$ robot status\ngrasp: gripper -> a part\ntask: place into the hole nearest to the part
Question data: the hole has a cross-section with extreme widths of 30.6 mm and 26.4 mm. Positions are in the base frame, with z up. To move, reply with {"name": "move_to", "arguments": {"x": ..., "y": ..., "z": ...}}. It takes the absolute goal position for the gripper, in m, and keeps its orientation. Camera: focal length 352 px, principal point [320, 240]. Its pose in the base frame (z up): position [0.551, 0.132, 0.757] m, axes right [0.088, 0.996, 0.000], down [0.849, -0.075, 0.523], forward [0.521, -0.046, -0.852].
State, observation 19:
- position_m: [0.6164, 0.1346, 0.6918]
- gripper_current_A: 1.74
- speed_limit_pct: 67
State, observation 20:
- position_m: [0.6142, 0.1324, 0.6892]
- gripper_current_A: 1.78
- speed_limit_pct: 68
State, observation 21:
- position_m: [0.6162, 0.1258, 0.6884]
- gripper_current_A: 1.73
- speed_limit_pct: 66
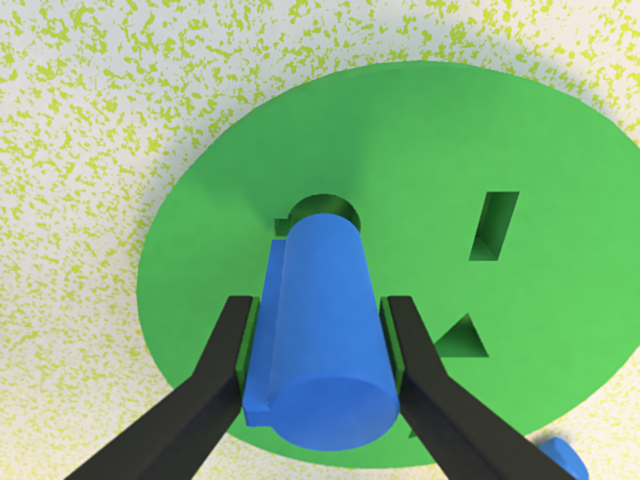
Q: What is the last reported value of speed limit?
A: 66%
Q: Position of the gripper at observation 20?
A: [0.6142, 0.1324, 0.6892]
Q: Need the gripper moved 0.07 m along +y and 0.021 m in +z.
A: {"name": "move_to", "arguments": {"x": 0.6162, "y": 0.1958, "z": 0.7094}}
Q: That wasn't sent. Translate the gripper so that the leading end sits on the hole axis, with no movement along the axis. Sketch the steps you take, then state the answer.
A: Now at [0.6162, 0.1258, 0.6884]
Move by [-0.0021, 0.0001, 0.0000]
x: 0.6162 - 0.0021 = 0.6141
y: 0.1258 + 0.0001 = 0.1259
z: 0.6884 + 0.0000 = 0.6884
Answer: {"name": "move_to", "arguments": {"x": 0.6141, "y": 0.1259, "z": 0.6884}}
